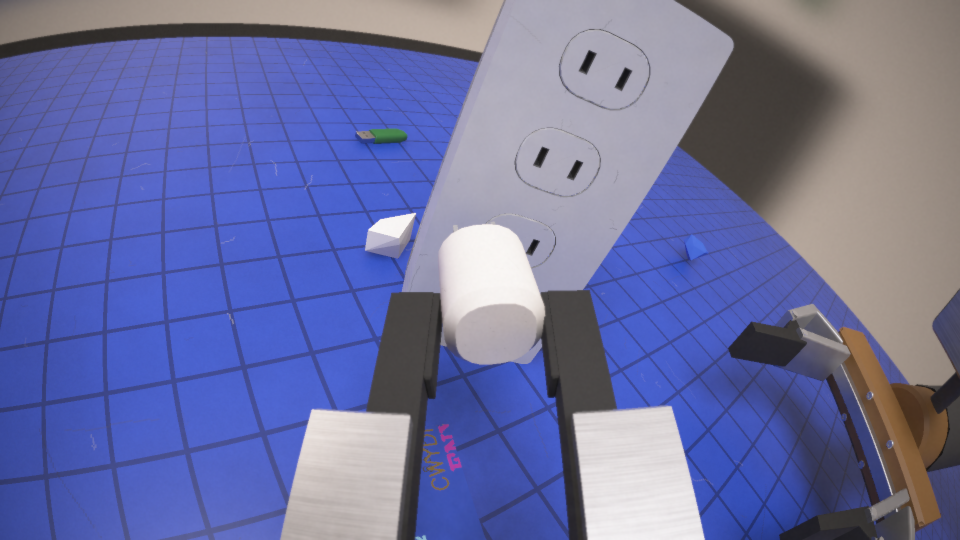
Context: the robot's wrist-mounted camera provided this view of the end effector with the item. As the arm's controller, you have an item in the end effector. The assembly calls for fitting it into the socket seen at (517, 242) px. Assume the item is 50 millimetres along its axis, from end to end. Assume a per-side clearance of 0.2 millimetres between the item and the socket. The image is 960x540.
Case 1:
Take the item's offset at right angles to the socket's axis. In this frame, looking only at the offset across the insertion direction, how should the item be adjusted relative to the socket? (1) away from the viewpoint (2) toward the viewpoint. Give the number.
1

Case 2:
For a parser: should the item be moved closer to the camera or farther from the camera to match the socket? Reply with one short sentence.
It should be moved farther from the camera.

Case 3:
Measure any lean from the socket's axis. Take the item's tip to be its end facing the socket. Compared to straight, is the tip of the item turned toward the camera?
No

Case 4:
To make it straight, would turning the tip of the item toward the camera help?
Yes

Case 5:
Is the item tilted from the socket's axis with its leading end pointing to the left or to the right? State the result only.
left

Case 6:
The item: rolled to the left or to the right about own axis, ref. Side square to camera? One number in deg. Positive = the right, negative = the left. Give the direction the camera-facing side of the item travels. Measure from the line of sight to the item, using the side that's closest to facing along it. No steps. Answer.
+8

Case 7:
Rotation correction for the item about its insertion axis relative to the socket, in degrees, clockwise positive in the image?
+22

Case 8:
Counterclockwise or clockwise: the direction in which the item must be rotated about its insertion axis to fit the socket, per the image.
clockwise

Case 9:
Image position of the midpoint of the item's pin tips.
[474, 230]

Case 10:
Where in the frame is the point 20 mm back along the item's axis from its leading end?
[481, 265]

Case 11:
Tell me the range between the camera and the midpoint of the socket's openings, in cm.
16.0 cm

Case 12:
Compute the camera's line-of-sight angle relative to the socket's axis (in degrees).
37

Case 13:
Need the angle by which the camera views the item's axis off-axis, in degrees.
33

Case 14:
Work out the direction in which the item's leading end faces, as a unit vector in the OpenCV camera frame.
[-0.12, -0.60, 0.79]

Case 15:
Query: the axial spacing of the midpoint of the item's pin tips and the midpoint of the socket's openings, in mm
7.7

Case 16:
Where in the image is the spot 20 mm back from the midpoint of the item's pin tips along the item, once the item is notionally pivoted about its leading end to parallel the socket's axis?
[472, 268]

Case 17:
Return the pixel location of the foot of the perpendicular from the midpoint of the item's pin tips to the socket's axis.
[518, 255]

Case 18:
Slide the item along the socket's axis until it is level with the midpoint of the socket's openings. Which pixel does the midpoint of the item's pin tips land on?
[474, 218]

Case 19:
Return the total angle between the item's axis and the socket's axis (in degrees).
8
